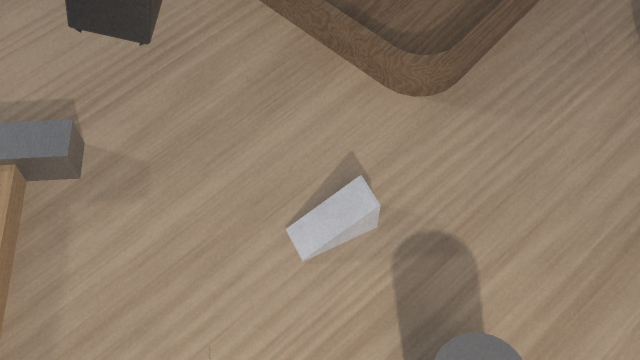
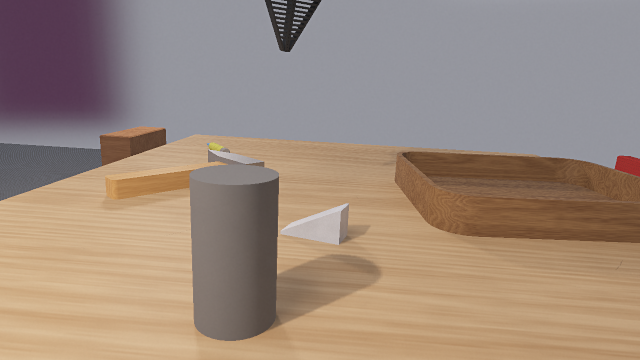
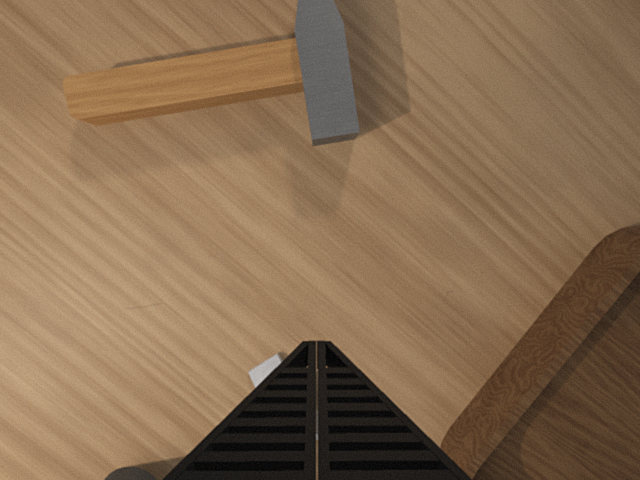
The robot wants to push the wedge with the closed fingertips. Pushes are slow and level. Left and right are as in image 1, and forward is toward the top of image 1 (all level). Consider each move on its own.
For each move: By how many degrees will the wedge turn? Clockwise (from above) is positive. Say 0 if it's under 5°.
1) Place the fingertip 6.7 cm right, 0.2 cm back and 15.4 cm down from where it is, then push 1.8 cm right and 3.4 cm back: -32
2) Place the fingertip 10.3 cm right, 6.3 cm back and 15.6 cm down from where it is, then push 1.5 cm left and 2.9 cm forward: 31
